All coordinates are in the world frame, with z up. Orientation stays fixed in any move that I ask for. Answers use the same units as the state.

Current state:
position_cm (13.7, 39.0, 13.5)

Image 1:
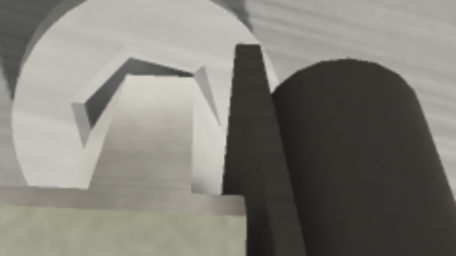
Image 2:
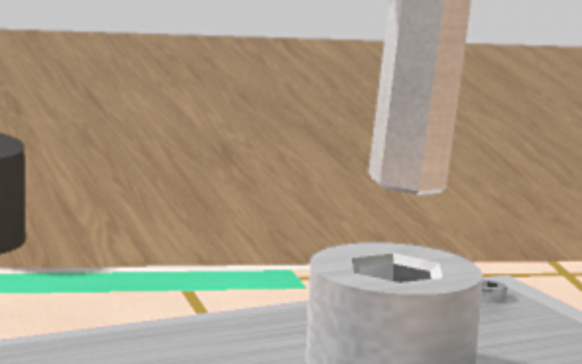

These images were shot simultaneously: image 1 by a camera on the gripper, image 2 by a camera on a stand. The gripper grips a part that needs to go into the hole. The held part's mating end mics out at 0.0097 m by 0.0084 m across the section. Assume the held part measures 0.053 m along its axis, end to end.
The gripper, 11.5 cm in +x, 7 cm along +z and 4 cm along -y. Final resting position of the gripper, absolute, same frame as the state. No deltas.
(25.2, 35.0, 20.5)
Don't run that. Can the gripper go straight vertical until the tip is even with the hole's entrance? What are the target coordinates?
(13.7, 39.0, 12.4)
